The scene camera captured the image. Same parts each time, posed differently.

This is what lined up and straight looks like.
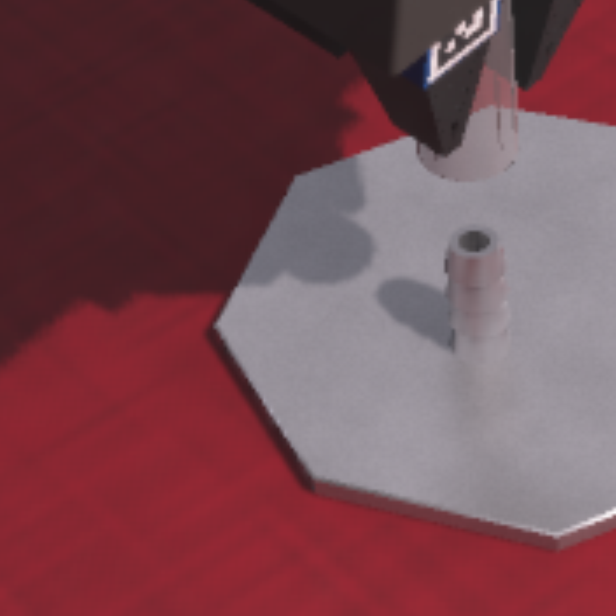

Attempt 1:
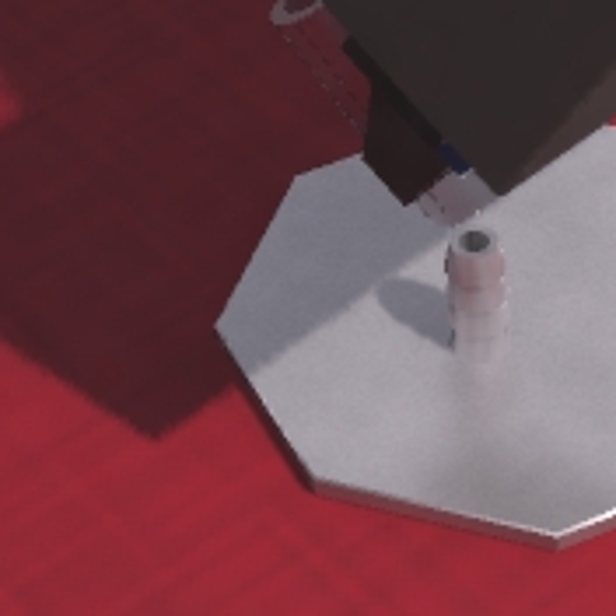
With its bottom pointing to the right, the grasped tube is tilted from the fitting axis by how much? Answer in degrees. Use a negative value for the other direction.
31

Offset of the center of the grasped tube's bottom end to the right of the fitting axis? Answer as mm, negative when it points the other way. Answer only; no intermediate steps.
0

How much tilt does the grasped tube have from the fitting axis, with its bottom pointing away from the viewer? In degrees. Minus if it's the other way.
-12
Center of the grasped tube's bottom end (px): [470, 192]
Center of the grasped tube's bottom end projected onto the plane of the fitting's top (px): [474, 241]

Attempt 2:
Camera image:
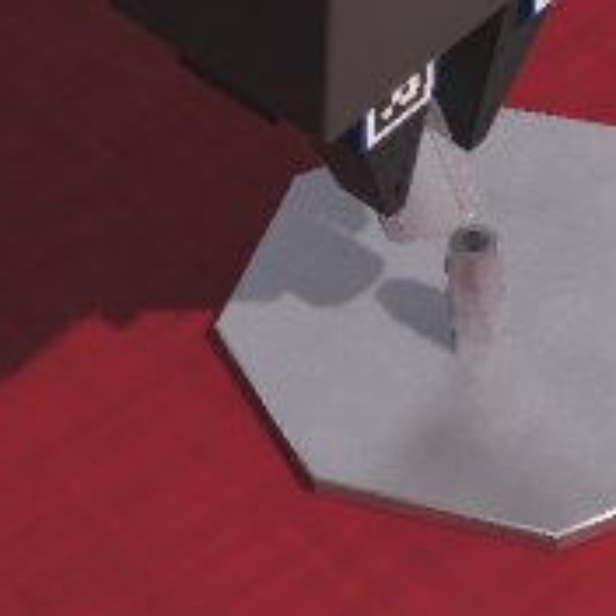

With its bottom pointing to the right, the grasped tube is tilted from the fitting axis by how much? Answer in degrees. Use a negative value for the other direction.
17

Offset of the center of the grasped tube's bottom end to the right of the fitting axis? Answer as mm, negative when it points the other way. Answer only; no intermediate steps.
-7

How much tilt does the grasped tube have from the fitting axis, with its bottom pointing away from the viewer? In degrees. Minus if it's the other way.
-21
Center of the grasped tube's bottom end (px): [432, 219]
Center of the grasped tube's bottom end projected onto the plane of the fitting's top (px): [433, 235]

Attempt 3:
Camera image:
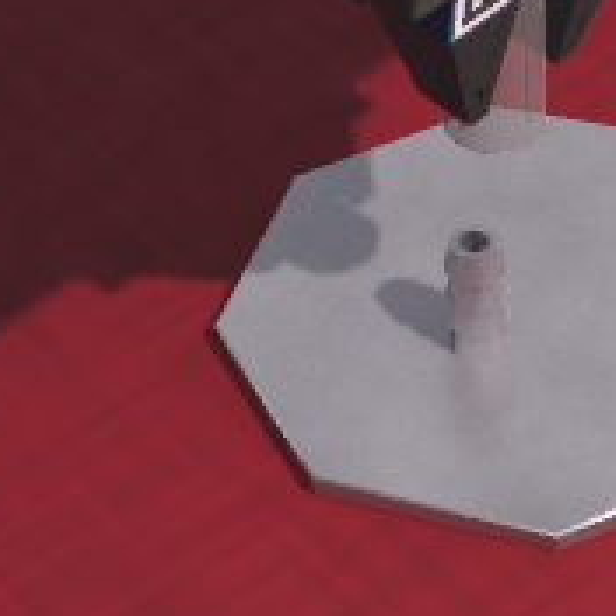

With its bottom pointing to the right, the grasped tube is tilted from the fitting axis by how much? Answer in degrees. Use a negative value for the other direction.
-1

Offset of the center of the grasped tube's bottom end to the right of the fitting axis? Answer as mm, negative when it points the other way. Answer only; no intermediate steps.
5

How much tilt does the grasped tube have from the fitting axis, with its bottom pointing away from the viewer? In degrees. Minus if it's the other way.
-2
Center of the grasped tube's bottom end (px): [495, 123]
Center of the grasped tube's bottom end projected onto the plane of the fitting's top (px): [502, 245]

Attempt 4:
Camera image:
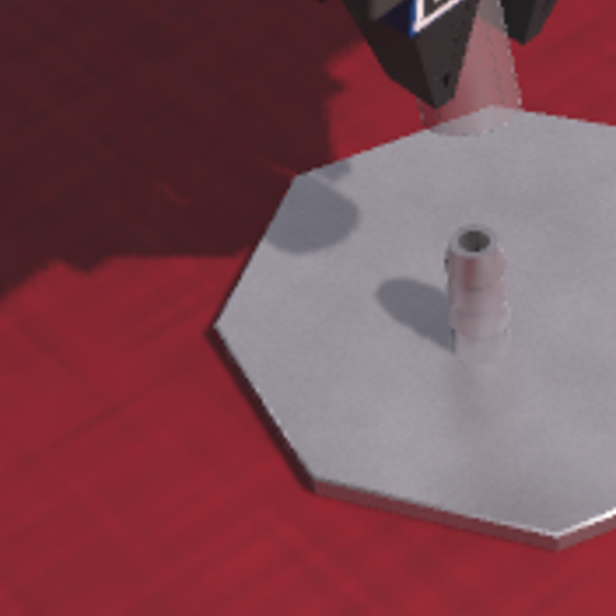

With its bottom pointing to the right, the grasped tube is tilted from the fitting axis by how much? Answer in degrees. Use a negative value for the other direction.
8

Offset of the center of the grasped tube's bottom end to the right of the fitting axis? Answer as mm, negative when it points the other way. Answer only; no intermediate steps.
1

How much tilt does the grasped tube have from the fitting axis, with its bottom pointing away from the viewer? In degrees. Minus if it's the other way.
-12
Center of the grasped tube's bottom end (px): [471, 112]
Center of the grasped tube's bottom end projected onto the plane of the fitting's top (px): [478, 225]

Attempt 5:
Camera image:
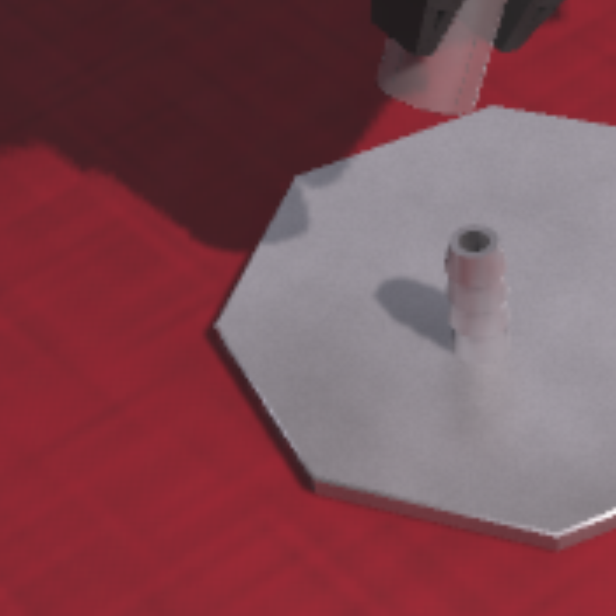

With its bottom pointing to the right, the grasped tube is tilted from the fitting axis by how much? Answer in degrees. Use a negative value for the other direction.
-19

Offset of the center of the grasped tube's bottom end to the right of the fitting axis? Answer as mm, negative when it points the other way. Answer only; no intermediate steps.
-6

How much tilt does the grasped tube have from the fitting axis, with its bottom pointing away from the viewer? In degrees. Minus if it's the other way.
-22
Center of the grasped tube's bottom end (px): [424, 95]
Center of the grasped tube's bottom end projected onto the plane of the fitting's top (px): [434, 230]

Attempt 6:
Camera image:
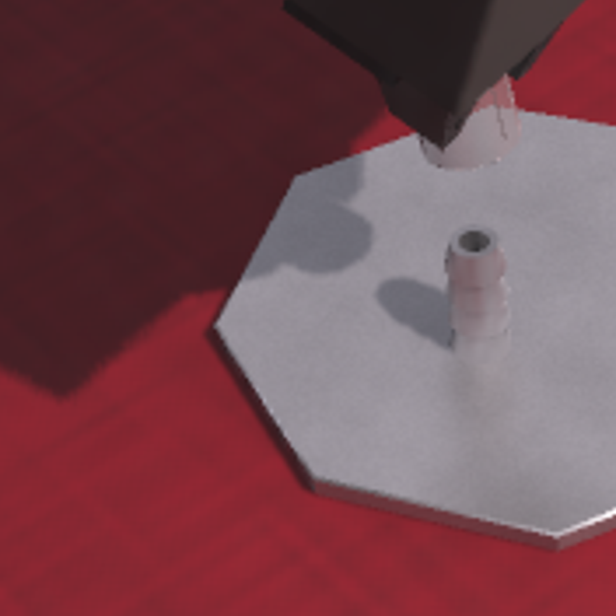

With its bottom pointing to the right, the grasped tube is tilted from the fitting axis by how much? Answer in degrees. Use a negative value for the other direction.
9

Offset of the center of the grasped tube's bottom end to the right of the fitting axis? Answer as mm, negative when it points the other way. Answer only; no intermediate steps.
1

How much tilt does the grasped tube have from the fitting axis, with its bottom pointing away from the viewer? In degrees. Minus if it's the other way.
-6
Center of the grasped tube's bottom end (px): [472, 141]
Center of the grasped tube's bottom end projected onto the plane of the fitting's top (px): [478, 233]

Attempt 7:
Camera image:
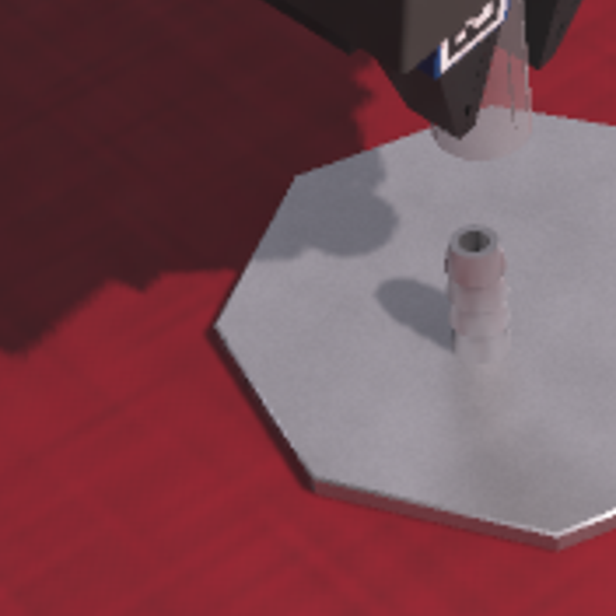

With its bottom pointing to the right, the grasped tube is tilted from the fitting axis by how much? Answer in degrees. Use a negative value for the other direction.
1

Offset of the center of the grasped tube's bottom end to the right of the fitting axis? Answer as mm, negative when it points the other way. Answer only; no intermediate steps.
3

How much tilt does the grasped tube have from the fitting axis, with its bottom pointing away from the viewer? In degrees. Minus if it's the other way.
2
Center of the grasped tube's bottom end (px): [482, 128]
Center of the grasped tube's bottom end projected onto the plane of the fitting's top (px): [487, 209]
